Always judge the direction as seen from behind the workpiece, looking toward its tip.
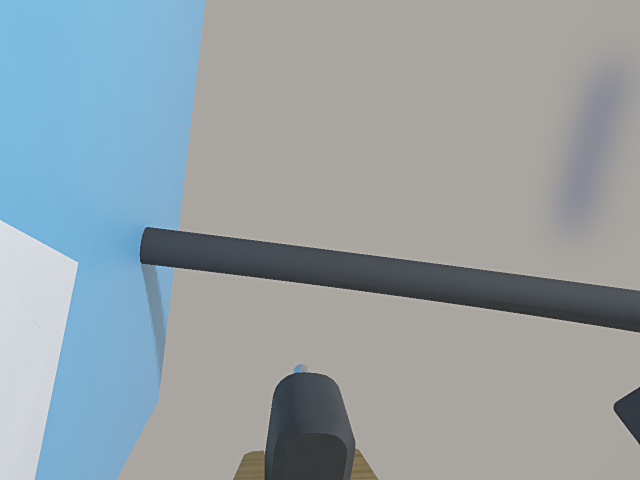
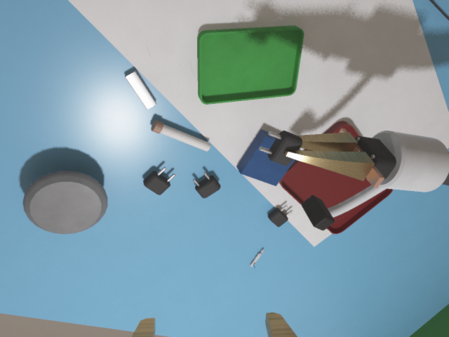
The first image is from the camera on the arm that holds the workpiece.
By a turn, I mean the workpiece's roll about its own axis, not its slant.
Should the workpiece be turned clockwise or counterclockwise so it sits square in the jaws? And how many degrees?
7 degrees counterclockwise
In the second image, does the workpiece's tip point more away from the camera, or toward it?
toward
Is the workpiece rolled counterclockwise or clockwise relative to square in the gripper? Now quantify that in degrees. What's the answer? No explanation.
7 degrees clockwise
